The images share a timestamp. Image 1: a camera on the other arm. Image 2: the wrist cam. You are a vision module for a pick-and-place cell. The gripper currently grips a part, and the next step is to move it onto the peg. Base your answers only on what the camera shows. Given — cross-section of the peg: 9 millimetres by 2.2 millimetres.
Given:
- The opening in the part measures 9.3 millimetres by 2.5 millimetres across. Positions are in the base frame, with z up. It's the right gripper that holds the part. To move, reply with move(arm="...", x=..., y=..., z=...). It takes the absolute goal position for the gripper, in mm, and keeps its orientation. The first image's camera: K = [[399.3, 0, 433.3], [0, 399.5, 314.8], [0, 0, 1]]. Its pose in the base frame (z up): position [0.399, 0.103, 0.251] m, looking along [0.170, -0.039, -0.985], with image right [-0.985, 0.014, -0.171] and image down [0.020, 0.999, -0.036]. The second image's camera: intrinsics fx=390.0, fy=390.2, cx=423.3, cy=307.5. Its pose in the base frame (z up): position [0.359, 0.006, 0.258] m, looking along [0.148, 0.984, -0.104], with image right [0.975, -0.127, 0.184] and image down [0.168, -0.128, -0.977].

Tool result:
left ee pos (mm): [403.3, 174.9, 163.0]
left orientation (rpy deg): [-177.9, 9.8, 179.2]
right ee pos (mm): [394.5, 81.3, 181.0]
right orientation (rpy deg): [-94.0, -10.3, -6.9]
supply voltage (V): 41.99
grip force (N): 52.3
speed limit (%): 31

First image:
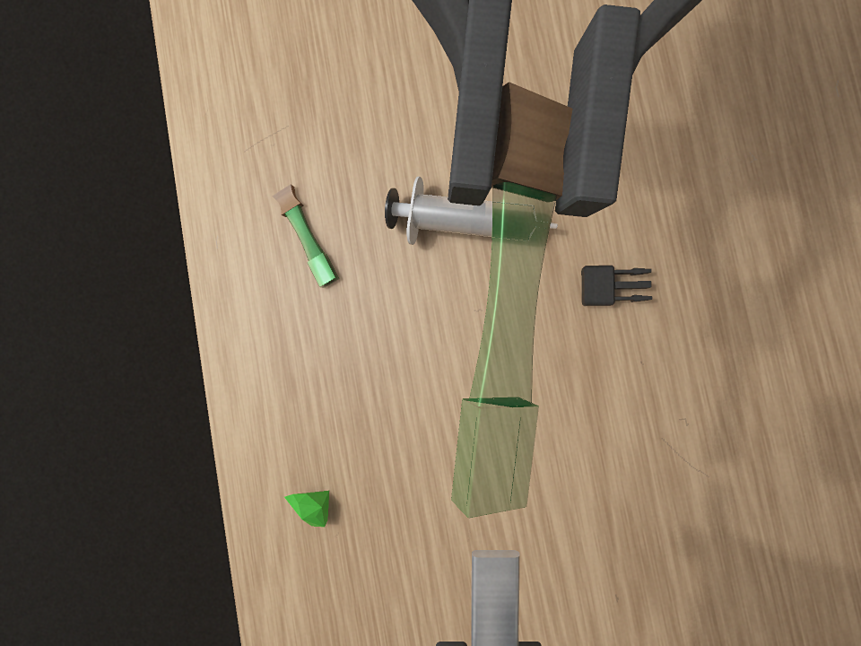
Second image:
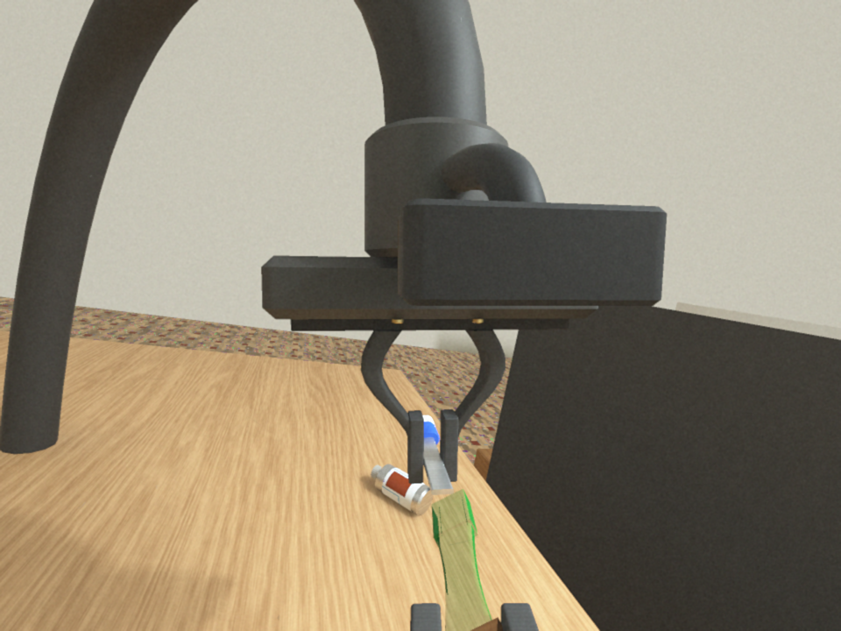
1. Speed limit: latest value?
31%

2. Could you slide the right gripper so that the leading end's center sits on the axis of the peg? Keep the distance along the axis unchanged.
move(arm="right", x=393.2, y=81.3, z=180.1)
